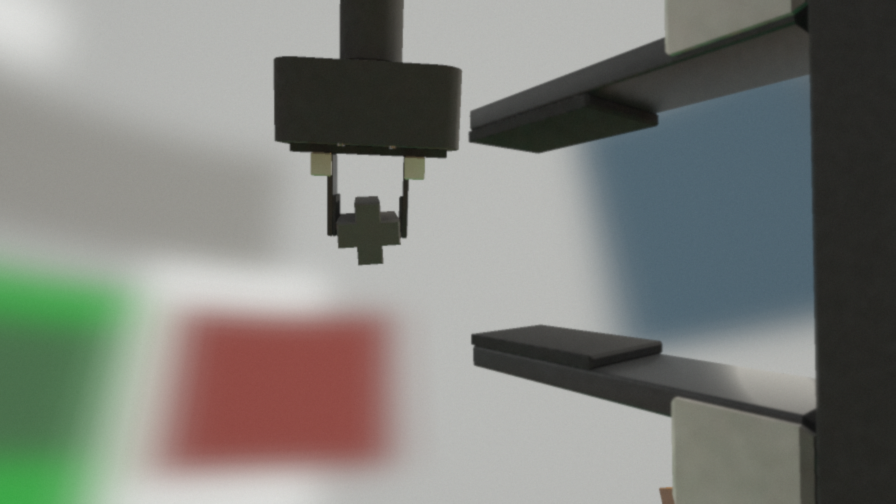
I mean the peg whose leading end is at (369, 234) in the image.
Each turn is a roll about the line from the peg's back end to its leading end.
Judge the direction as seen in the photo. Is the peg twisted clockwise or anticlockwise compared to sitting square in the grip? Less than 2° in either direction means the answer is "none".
Anticlockwise
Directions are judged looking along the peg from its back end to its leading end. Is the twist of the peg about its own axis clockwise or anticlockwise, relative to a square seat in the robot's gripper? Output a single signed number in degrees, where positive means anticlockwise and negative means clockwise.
-4
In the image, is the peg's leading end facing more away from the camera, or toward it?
Toward
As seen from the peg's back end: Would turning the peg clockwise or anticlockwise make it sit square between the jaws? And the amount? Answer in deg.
Anticlockwise, 4°
